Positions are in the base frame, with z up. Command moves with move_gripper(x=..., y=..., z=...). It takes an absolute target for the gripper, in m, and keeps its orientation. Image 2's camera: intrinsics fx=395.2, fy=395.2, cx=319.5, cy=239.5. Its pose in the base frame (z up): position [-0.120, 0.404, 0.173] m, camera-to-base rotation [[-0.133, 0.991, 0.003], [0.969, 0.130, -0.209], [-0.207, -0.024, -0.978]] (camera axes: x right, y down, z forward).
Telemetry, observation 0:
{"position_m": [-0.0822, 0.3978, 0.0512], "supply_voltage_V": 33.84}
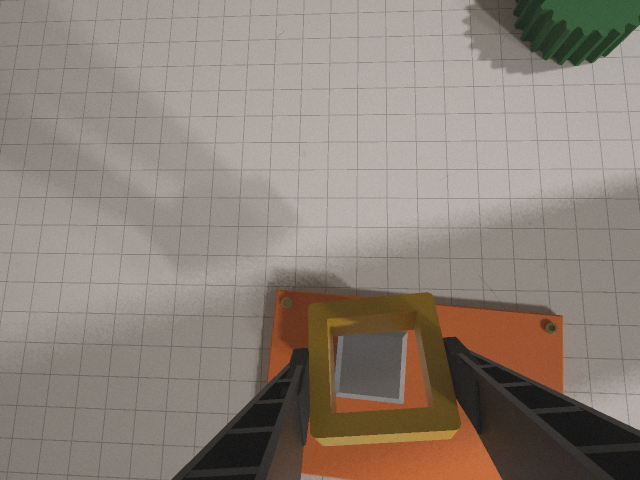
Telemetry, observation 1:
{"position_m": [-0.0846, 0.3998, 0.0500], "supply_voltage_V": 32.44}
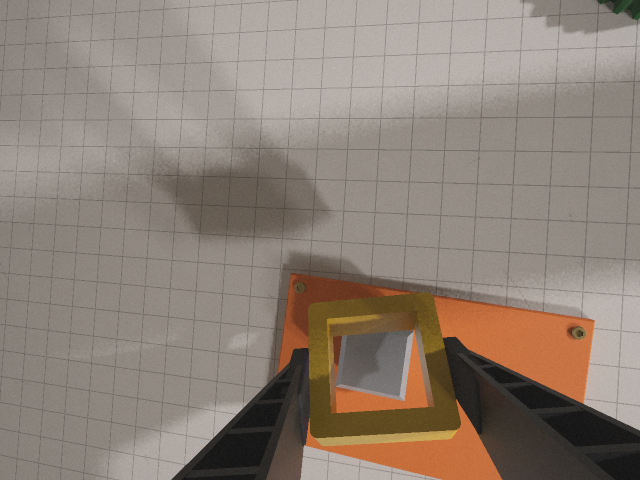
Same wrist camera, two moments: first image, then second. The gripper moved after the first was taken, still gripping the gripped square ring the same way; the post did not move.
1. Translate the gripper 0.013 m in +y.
move_gripper(x=-0.0846, y=0.4128, z=0.0500)
